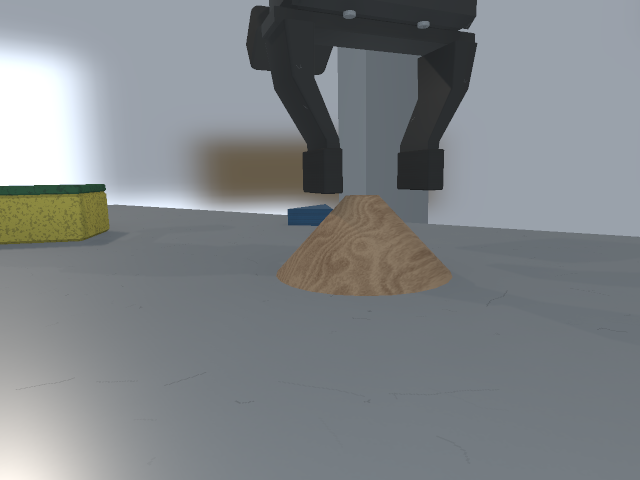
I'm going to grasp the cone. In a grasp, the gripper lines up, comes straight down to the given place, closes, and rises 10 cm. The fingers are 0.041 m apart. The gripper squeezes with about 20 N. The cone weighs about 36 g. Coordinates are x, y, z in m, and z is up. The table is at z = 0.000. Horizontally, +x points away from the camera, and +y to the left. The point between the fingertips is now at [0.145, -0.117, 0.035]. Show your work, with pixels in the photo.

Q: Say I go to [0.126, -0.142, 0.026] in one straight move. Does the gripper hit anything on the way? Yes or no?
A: Path of the gripper's tip: [372, 191] to [441, 212]
Height above the table: 0.035 m to 0.026 m
After 0.009 m, a finger hits the cone at [348, 196].
Answer: Yes
